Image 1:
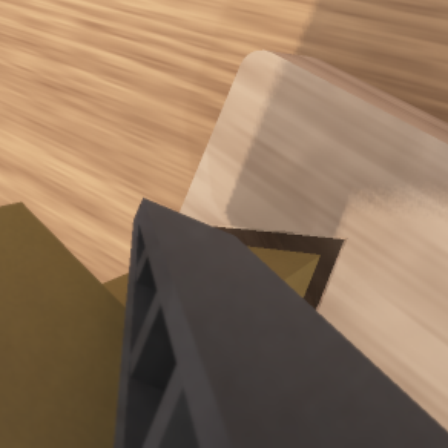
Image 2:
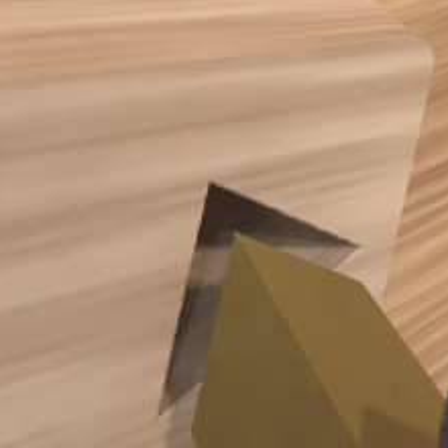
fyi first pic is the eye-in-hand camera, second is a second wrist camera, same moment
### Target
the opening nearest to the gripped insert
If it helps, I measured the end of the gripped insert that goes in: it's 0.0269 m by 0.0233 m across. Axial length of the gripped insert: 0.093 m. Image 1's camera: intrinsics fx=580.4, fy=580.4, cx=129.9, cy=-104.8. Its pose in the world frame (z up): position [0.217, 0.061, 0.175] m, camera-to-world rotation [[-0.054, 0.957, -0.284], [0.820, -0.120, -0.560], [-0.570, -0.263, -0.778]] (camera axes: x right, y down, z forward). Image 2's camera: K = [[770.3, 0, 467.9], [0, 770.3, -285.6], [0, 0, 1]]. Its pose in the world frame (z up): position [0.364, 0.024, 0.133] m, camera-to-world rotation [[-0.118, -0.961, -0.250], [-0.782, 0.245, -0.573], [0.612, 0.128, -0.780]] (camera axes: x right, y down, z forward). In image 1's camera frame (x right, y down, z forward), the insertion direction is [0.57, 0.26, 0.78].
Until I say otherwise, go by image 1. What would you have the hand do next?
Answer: It's lined up and straight, so slide it straight in.
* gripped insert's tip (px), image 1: [262, 289]
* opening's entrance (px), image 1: [273, 282]
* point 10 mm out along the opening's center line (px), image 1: [254, 294]
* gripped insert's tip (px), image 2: [266, 313]
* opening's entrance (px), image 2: [249, 283]
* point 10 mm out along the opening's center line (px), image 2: [278, 335]
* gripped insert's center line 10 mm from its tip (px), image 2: [298, 370]
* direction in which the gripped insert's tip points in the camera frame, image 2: [-0.61, -0.13, 0.78]
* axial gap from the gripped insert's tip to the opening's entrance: 6.1 mm
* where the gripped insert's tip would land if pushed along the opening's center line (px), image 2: [249, 282]
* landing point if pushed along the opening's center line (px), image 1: [273, 282]
